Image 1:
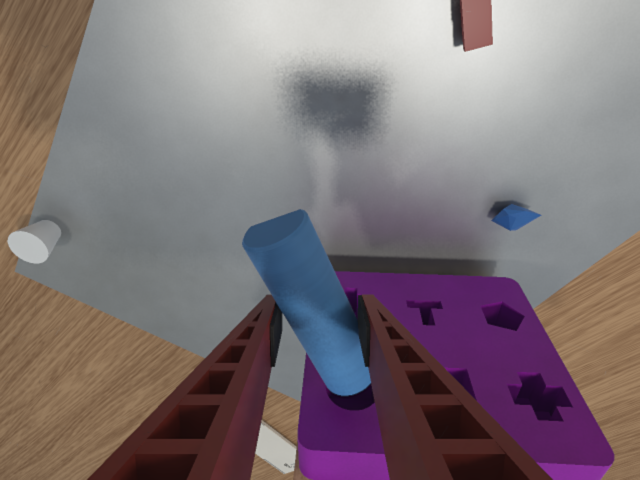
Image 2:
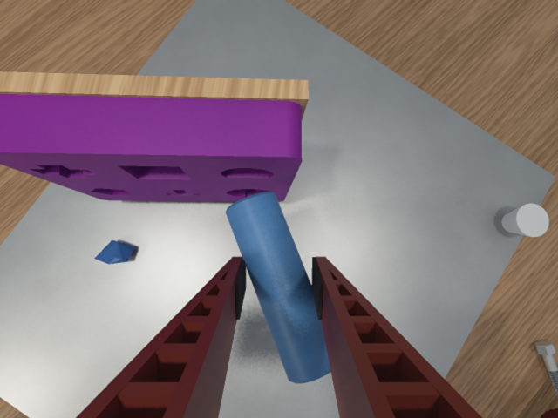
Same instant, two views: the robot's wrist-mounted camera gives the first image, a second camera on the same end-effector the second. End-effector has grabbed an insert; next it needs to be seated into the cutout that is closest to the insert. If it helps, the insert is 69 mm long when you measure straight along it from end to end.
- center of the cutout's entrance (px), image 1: (352, 386)
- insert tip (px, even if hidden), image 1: (350, 371)
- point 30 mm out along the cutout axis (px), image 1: (356, 333)
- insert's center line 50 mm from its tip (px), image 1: (299, 275)
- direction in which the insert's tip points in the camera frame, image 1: [0.37, 0.78, 0.51]
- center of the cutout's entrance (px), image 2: (247, 174)
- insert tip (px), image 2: (249, 201)
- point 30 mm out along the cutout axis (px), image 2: (246, 247)
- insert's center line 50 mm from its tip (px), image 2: (295, 320)
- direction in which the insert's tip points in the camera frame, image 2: [-0.37, -0.92, 0.12]
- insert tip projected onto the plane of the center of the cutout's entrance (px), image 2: (249, 173)
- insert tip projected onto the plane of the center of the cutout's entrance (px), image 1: (349, 390)
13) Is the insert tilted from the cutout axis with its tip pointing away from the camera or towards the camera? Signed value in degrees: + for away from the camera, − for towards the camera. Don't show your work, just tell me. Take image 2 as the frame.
2
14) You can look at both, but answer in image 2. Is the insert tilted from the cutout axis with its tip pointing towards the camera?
no
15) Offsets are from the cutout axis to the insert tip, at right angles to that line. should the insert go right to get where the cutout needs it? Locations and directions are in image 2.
no
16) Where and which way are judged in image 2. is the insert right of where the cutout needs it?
yes
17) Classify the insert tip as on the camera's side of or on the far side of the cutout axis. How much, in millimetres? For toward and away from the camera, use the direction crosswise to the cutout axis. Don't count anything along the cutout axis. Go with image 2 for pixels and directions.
camera's side, 2.2 mm
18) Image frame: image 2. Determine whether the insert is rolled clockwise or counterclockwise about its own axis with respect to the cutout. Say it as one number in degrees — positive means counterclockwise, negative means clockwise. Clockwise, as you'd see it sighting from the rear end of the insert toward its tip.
3
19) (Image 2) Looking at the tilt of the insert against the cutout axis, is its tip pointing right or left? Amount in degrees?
left, 21°
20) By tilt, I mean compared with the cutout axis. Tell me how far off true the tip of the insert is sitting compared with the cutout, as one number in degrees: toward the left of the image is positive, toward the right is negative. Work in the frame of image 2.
21°
